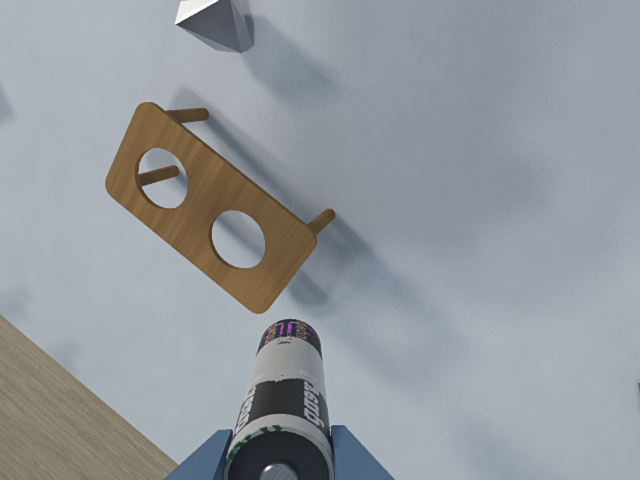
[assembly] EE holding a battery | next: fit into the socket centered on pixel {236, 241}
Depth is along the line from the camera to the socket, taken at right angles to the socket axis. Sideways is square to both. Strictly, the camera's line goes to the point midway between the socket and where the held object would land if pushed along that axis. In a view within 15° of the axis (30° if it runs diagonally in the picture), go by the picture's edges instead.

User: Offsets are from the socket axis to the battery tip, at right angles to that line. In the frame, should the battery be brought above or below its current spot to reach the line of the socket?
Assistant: Above
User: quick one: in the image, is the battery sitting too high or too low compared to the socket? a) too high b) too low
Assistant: b
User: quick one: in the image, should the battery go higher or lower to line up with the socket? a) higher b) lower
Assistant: a
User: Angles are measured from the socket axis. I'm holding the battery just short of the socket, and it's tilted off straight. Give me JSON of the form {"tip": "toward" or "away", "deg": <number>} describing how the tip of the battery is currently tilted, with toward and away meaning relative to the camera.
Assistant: {"tip": "away", "deg": 23}
